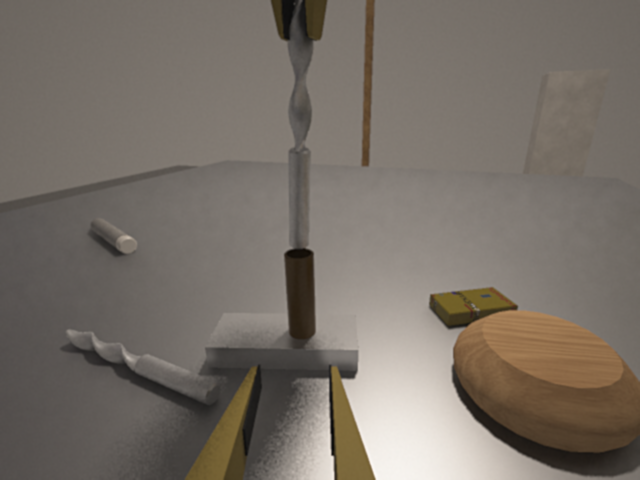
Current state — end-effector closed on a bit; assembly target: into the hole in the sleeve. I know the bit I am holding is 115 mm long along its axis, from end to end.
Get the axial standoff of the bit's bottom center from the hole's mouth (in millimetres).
2.6 mm
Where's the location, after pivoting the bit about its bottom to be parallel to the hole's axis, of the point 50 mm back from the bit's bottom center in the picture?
(294, 150)
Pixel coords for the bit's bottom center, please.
(299, 245)
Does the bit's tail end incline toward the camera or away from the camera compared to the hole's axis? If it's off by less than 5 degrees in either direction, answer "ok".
toward
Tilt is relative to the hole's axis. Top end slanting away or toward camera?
toward
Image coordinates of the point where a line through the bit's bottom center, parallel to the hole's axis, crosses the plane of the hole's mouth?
(299, 249)
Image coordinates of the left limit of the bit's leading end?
(291, 245)
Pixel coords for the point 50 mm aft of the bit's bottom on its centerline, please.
(299, 153)
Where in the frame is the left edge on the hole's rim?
(286, 253)
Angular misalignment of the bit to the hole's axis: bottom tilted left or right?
left
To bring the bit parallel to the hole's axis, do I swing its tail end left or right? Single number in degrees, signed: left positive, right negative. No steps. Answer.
2.5
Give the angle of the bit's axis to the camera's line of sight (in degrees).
60.4 degrees
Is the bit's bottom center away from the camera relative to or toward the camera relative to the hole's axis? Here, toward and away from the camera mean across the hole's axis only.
away
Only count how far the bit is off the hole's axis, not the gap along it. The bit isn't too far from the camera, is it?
Yes, it is.
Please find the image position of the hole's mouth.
(298, 253)
